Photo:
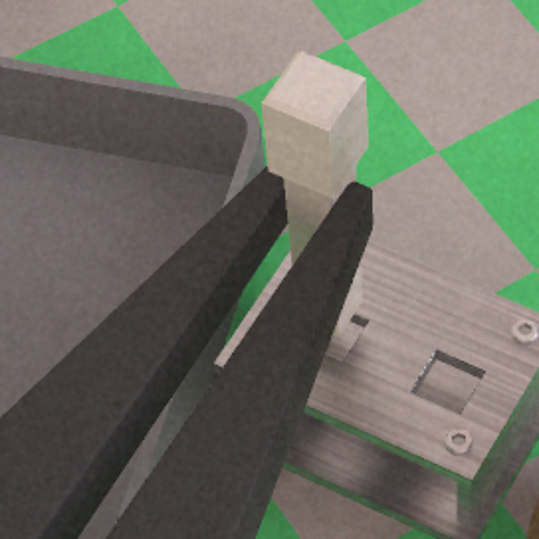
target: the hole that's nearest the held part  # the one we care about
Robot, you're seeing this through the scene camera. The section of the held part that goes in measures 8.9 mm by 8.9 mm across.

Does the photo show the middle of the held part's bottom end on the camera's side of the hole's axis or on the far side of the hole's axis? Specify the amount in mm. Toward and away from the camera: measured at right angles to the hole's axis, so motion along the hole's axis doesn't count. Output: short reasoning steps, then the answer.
Leading end at [329, 310], hole at [331, 330]
Gap along the axis ≈ 6.9 mm
Pushed straight in, it lands at [331, 330]
Its miss has a component of 0.3 px towards the camera
Scale that way ≈ 4.51 px/mm
Offset = 0.3 / 4.51 = 0.1 mm
Final answer: Camera's side, 0.1 mm
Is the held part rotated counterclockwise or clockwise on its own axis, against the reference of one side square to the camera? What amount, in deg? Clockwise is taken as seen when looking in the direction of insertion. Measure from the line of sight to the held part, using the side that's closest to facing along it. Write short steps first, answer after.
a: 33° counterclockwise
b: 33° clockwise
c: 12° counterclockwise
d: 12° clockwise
Across its leading end, its midline runs from [308, 300] to [351, 319]
Square to the camera, that would run from [305, 311] to [354, 308]
So it's rolled about 33° clockwise
Final answer: b
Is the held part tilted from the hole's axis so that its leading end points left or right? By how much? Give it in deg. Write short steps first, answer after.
Leading end at [329, 310]
50 mm back along its center line: [317, 146]
If it were straight, that would be at [317, 144]
The difference has a component of 0.7 px right
At about 6.01 px/mm, that's 0.7 / 6.01 = 0.1 mm
Its tail end leans asin(0.1 / 50) = 0° that way
Final answer: 0°
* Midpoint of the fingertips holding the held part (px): [330, 184]
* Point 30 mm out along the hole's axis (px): [324, 237]
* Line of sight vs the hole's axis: 33°
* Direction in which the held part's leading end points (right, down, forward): [0.00, 0.55, 0.84]
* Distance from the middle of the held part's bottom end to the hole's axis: 0.1 mm
